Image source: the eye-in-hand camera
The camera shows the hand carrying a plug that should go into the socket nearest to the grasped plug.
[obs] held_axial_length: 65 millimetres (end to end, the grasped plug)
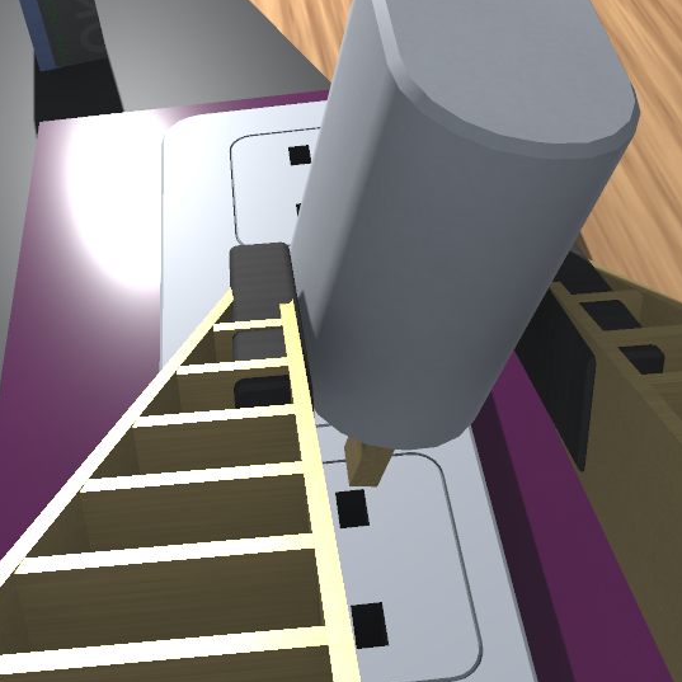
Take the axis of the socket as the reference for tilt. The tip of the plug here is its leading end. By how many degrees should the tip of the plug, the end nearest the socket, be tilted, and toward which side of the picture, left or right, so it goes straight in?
14.3° to the right
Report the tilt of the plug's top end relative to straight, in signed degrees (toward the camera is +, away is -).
+1.9°
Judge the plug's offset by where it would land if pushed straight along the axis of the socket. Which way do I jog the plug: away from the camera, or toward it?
toward
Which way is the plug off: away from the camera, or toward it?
away
